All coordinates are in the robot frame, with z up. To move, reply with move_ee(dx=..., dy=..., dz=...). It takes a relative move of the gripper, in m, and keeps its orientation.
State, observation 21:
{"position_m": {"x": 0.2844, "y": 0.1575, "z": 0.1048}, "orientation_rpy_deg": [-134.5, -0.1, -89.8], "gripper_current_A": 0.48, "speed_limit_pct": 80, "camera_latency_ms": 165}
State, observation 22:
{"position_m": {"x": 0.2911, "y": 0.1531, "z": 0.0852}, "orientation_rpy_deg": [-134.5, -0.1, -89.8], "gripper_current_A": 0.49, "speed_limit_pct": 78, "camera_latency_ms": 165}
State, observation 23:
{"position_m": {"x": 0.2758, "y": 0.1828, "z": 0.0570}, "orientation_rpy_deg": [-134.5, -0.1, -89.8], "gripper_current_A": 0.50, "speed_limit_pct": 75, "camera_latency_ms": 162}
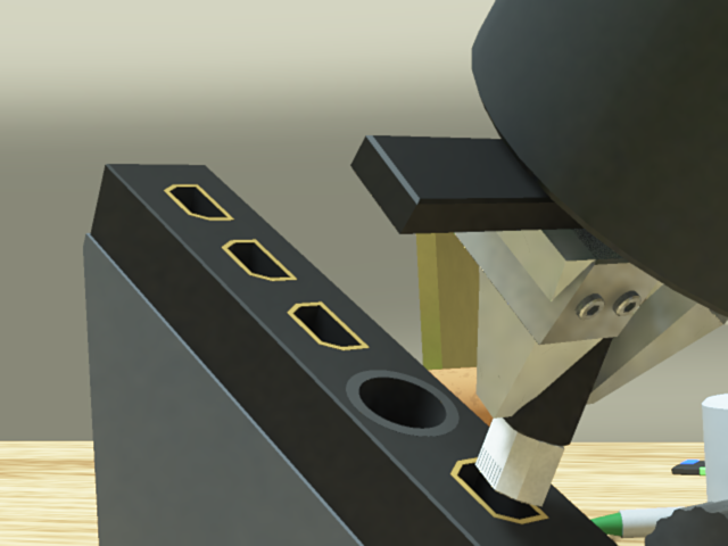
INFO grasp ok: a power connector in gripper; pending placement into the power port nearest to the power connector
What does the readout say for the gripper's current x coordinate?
0.2758
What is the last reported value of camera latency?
162 ms
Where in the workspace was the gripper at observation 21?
{"x": 0.2844, "y": 0.1575, "z": 0.1048}
